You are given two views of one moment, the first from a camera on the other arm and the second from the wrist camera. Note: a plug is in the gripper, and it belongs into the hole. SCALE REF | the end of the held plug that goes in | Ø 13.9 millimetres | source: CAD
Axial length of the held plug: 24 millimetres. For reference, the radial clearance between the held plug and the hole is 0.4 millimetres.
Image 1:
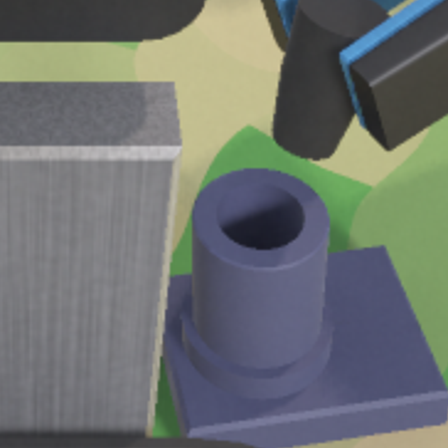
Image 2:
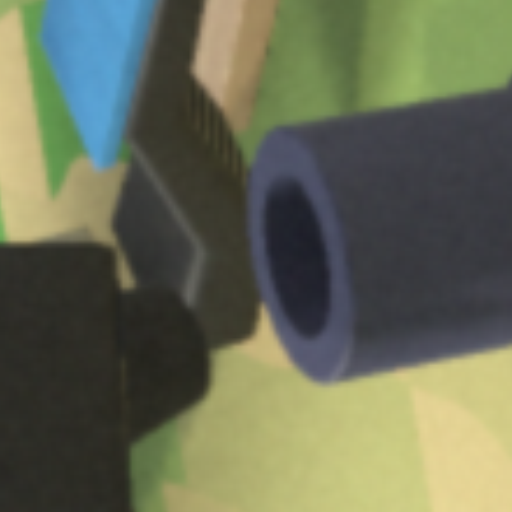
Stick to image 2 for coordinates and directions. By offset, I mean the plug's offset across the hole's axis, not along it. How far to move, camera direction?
6 mm away from the camera.

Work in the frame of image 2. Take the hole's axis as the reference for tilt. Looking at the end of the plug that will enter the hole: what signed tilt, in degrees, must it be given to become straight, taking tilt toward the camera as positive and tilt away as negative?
12°

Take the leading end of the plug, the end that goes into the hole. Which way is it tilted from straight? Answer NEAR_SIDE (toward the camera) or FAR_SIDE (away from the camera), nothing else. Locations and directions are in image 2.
FAR_SIDE

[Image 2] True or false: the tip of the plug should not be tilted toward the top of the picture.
True

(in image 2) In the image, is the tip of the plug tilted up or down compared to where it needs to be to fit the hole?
up
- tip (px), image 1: (303, 139)
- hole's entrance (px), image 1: (260, 215)
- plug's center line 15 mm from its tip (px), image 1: (329, 62)
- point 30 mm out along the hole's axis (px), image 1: (265, 79)
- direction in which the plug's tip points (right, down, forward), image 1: [-0.17, 0.87, 0.47]
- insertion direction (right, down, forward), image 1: [0.08, 0.81, 0.58]
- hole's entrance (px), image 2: (296, 256)
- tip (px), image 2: (173, 343)
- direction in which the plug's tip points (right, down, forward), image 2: [0.84, -0.34, 0.43]
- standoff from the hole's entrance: 14 mm
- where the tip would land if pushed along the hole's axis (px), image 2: (331, 312)
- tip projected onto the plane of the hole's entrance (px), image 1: (299, 199)

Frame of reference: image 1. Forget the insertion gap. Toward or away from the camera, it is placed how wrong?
Too far away from the camera

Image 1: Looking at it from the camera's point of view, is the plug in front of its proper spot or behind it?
behind
